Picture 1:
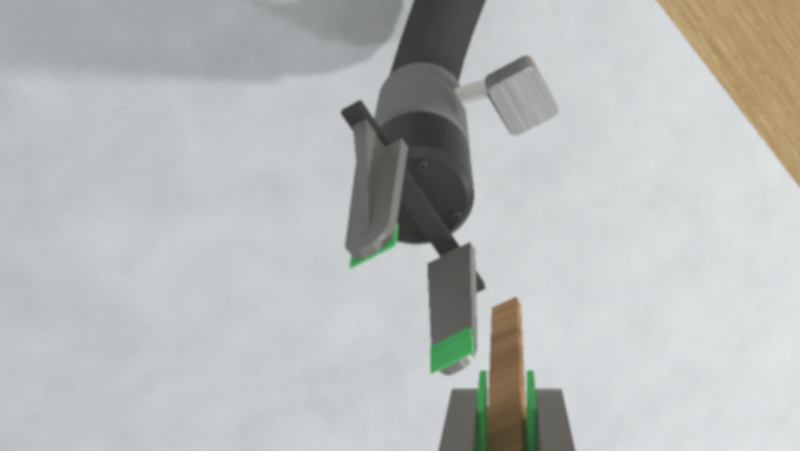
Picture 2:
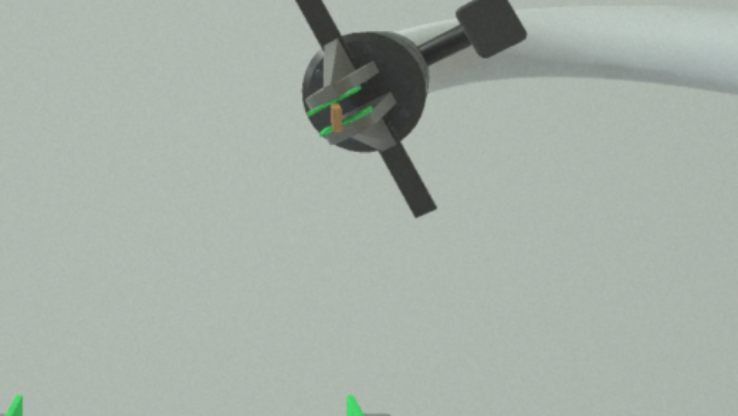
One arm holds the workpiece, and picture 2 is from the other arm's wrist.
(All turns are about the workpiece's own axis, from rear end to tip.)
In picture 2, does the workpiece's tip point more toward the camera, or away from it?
Toward
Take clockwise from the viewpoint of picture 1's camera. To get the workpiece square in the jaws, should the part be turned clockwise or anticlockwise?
Clockwise
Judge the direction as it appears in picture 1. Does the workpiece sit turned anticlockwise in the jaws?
Yes
